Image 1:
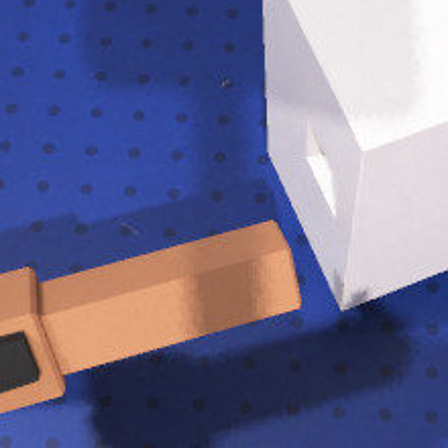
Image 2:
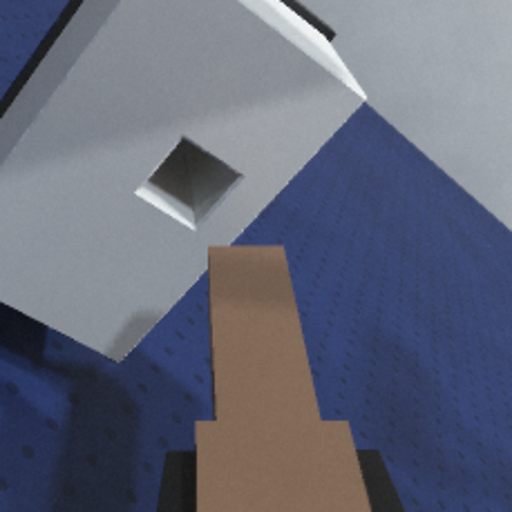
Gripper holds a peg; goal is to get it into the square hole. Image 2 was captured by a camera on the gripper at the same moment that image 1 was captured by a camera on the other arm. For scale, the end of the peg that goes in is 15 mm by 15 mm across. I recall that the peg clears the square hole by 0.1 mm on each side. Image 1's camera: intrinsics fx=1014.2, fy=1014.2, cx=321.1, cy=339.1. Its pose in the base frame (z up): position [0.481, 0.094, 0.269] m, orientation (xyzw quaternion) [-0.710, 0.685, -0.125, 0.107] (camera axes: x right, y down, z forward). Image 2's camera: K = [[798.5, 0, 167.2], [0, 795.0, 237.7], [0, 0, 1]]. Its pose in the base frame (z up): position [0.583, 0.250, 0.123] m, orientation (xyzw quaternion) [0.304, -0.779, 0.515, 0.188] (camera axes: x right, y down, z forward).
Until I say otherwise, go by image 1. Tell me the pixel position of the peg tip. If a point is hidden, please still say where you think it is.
x=289, y=262

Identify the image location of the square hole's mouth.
x=321, y=169

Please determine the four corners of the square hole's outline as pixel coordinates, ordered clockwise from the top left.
x=308, y=124, x=336, y=181, x=333, y=213, x=307, y=158

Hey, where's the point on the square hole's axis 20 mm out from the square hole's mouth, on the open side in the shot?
x=238, y=200

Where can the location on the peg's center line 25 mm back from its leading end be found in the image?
x=179, y=293

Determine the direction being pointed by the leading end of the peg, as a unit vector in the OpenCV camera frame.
[0.95, -0.27, 0.12]

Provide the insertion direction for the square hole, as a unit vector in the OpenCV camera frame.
[0.92, -0.36, 0.15]

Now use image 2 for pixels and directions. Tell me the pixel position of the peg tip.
x=244, y=275

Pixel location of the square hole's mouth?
x=189, y=184

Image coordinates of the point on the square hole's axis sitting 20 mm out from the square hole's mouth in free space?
x=198, y=235

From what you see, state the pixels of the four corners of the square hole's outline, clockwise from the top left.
x=183, y=139, x=240, y=177, x=195, y=227, x=139, y=192

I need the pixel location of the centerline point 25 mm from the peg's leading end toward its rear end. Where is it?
x=253, y=350

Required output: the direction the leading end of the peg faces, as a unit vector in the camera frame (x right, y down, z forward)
[0.02, -0.49, 0.87]

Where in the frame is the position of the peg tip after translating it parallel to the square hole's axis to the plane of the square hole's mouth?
x=235, y=237

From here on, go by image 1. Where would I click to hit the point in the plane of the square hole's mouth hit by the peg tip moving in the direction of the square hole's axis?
x=349, y=239

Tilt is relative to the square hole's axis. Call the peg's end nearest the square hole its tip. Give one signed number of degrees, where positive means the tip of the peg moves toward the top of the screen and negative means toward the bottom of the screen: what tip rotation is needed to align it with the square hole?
5.3

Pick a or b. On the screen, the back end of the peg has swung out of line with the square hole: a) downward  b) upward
b

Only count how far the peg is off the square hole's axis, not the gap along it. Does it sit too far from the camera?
No.

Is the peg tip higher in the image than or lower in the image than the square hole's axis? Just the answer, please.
lower

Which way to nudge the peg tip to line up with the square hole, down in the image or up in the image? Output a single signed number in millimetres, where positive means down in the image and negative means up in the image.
-16.8

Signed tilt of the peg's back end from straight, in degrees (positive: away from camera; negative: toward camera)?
+2.4°

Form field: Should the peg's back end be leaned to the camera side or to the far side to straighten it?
The back end should be leaned 2.4° to the camera side.
